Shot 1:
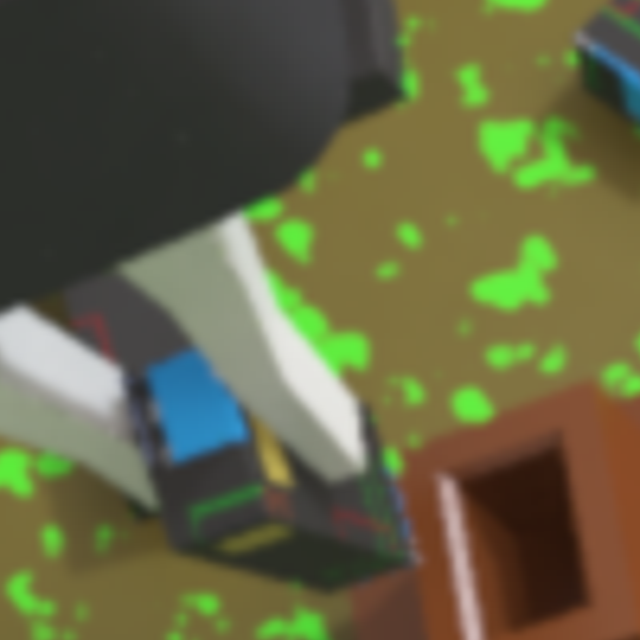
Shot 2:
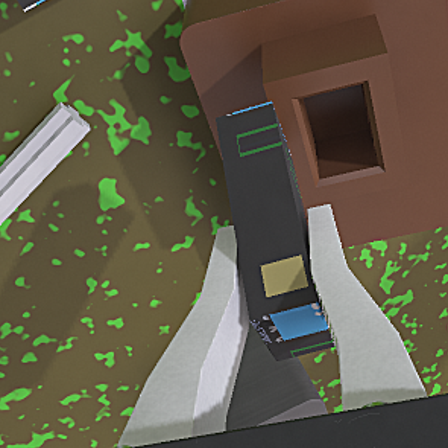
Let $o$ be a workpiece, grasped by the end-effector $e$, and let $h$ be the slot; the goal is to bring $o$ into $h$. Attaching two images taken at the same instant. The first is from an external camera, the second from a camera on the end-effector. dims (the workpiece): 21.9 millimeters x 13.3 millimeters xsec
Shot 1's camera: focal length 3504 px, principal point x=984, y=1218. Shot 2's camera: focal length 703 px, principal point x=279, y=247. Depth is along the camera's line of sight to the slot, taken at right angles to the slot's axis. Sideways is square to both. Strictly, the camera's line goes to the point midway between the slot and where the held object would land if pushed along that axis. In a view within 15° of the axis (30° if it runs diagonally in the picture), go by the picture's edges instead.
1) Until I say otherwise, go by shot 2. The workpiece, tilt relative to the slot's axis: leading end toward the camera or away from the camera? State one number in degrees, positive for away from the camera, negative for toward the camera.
-18
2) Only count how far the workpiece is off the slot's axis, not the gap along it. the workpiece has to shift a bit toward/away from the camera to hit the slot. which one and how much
away, 6.9 mm
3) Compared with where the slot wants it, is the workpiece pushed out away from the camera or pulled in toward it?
Pulled in
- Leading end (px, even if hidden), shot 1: x=351, y=501
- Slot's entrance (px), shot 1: x=515, y=540
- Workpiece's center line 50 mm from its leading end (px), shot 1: x=198, y=449
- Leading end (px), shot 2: x=255, y=138
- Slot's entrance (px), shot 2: x=340, y=136
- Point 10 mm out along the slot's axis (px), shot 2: x=344, y=159
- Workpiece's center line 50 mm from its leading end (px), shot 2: x=294, y=327
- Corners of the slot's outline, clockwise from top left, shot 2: x=298, y=102, x=363, y=86, x=379, y=168, x=319, y=182
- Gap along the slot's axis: 7.4 mm
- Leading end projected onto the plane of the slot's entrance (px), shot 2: x=255, y=121
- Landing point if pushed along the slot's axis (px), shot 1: x=378, y=523
